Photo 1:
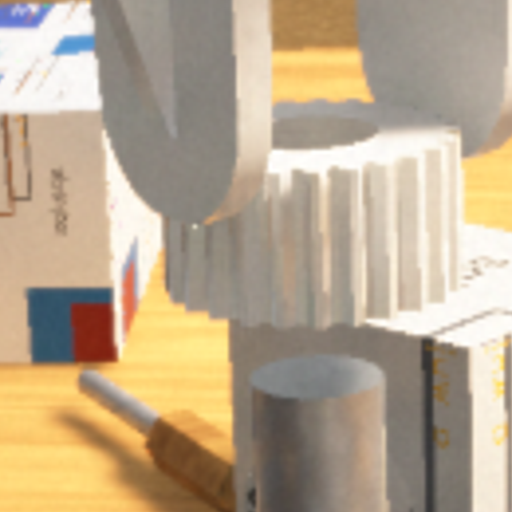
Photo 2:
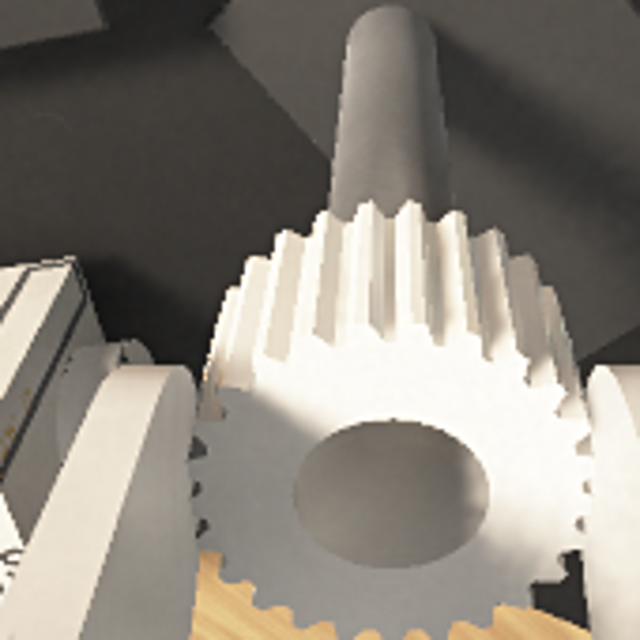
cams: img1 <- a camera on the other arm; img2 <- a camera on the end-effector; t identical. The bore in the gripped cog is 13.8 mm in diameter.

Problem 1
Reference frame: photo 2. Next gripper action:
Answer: It's lined up and straight, so push it straight on.
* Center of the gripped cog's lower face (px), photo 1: (313, 282)
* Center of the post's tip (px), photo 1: (316, 376)
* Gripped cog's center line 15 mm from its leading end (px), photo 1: (308, 135)
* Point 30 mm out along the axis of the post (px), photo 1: (306, 82)
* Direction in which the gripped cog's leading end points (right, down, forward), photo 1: [0.06, 0.95, 0.31]
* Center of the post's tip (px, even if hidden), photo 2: (391, 285)
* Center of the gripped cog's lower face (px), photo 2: (391, 353)
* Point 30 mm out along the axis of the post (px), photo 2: (391, 557)
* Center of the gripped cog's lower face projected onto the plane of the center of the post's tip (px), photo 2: (391, 285)
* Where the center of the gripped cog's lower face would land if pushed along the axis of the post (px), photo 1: (316, 376)
